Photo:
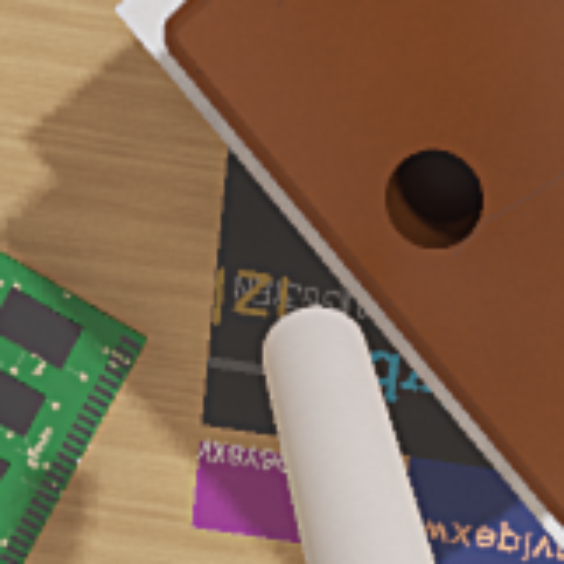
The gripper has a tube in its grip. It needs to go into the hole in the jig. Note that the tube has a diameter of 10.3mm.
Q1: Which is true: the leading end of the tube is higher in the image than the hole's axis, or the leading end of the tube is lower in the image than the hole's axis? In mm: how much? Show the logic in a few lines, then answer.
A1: Tip at [314, 354], hole at [434, 199]
Gap along the axis ≈ 24.0 mm
Pushed straight in, it lands at [339, 310]
Its miss has a component of 111.1 px down in the image
Scale that way ≈ 9.21 px/mm
Offset = 111.1 / 9.21 = 12.1 mm
Answer: 12.1 mm lower
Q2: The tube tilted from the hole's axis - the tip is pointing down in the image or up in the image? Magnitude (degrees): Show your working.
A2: Tip at [314, 354]
30 mm back along its center line: [358, 521]
If it were straight, that would be at [273, 426]
The difference has a component of 102.0 px down in the image
At about 11.52 px/mm, that's 102.0 / 11.52 = 8.9 mm
Its rear end leans asin(8.9 / 30) = 17° that way, so its tip points up in the image
Answer: 17° up
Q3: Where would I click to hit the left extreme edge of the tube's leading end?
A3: [262, 359]
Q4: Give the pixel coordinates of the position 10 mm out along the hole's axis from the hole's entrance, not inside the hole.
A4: [429, 211]
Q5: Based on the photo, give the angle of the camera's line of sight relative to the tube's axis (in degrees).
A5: 29
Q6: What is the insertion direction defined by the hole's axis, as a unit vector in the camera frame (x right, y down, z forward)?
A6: [-0.01, -0.34, 0.94]
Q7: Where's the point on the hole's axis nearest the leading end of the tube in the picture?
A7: [421, 229]
